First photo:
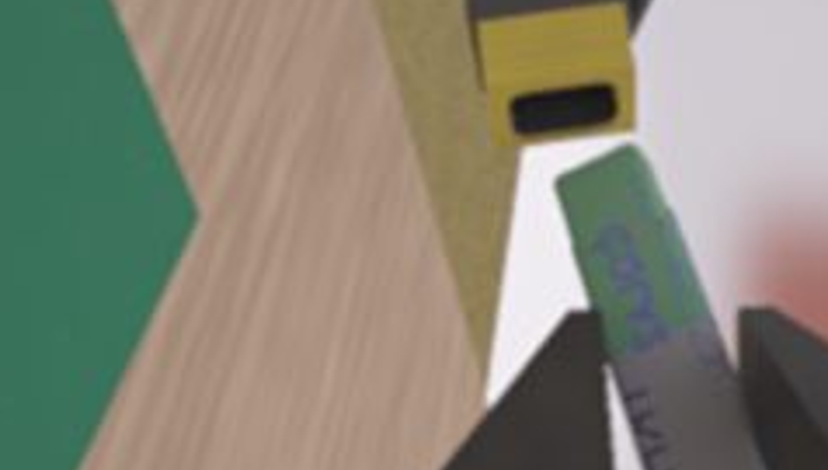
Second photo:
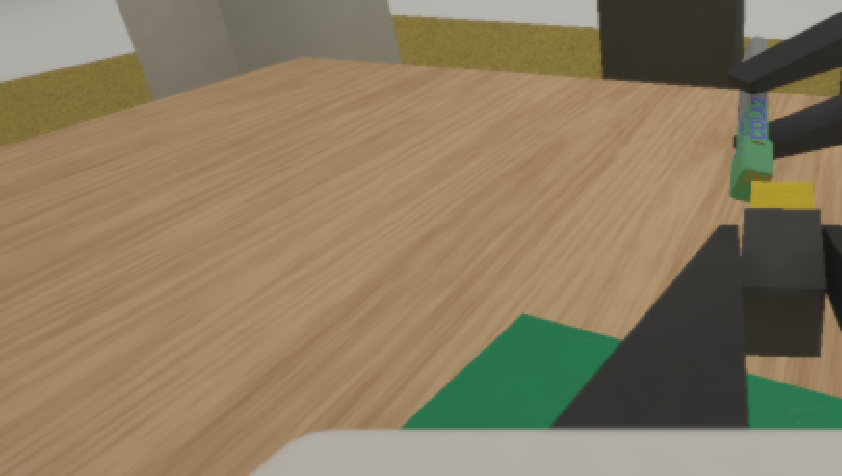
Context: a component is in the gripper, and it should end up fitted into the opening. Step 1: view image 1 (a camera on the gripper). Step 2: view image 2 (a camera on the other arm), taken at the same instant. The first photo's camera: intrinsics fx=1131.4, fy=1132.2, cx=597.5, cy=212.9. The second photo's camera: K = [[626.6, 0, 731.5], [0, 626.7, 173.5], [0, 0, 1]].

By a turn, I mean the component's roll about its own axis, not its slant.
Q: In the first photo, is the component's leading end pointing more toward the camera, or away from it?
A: Away
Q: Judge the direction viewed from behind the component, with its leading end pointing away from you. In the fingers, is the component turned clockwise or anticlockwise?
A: Anticlockwise
